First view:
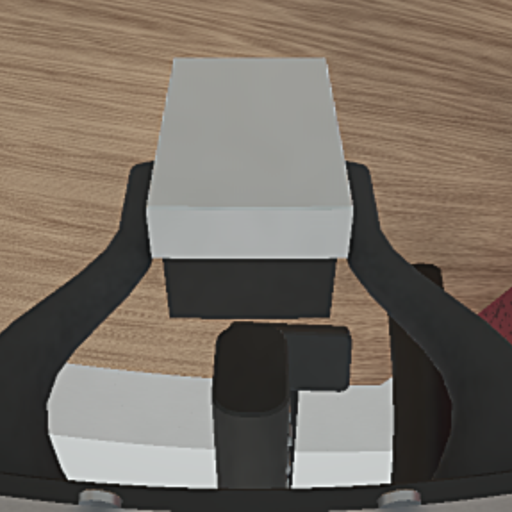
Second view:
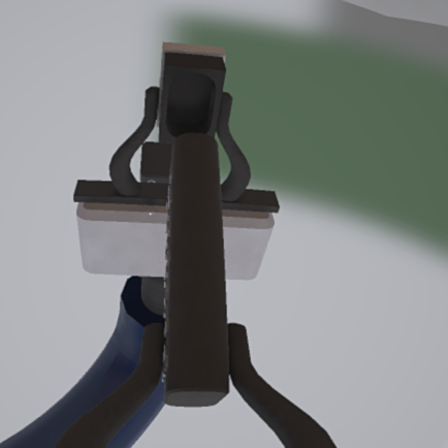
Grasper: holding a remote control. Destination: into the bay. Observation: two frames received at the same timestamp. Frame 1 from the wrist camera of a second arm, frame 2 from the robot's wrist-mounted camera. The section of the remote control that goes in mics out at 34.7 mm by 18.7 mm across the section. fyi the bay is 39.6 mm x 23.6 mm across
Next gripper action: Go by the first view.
Swing the remote control's back end 11 degrees to the far side, pivoting on its leading end. Move the remote control 2.6 mm to the far side. Then push it straight in.
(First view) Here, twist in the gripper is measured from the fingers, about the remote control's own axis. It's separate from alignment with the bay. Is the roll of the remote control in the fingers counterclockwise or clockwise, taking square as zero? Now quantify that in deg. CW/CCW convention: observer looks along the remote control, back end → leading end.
7 degrees clockwise
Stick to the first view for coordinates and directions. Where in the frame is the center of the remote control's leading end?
(251, 365)
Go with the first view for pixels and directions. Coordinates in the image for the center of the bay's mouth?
(249, 236)
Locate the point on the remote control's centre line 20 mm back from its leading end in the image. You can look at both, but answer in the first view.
(251, 418)
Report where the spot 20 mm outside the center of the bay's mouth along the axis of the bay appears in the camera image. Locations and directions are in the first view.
(249, 298)
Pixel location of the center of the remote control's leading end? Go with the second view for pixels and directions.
(192, 160)
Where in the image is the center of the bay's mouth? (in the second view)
(190, 107)
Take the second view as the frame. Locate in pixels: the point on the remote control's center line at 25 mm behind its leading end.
(193, 207)
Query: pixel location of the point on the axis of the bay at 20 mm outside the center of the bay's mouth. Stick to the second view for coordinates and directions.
(192, 128)
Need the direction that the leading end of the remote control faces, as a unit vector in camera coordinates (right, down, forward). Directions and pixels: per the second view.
[0.00, -0.88, 0.48]
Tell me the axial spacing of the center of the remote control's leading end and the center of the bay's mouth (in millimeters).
42.6
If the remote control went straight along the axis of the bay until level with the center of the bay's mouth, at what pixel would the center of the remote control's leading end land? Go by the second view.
(189, 112)
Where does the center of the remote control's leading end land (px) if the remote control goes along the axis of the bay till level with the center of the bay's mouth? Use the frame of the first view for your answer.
(251, 245)
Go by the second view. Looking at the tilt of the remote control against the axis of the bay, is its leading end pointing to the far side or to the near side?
near side
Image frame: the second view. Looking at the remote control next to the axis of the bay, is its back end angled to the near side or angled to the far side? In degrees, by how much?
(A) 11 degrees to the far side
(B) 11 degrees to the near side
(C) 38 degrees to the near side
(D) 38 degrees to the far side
A
